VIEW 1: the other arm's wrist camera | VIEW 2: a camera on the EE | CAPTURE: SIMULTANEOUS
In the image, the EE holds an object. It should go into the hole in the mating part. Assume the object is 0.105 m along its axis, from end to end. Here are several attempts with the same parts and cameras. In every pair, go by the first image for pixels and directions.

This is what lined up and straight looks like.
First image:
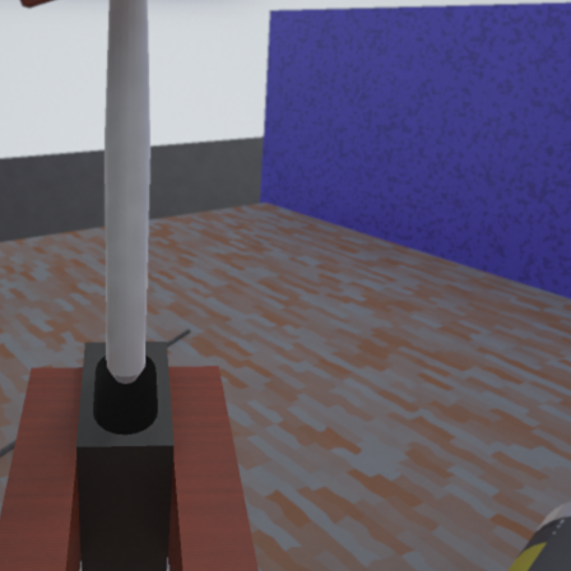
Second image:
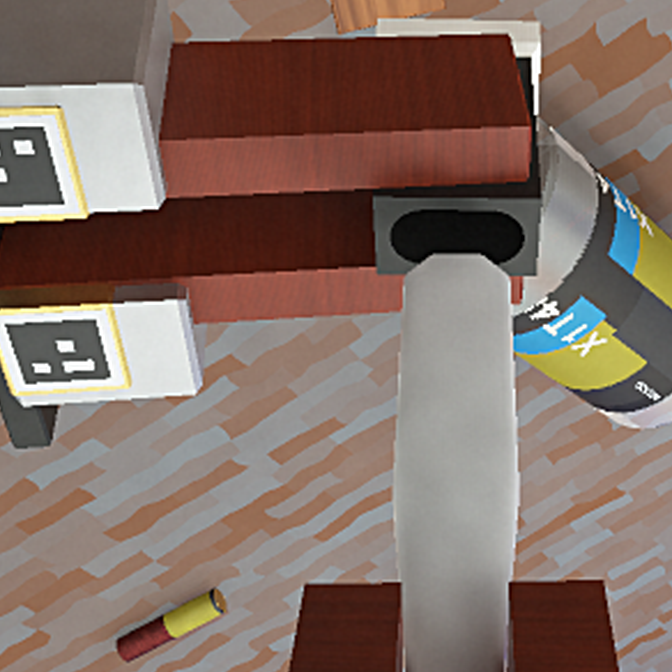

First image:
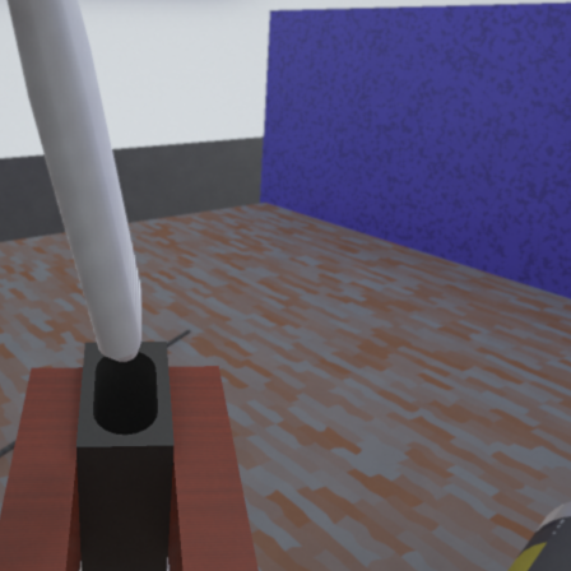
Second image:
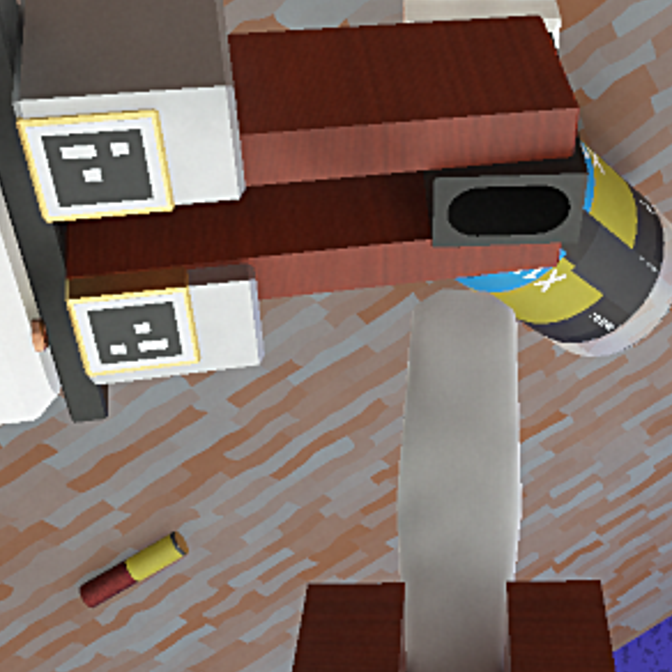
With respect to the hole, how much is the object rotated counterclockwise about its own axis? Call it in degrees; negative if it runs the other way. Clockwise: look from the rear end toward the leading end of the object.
-1

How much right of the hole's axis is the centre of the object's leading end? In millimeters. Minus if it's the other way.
0

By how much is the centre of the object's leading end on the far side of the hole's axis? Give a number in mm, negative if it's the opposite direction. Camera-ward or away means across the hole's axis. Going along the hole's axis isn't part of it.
-9

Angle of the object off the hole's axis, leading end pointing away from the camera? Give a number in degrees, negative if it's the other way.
7
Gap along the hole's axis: 18 mm
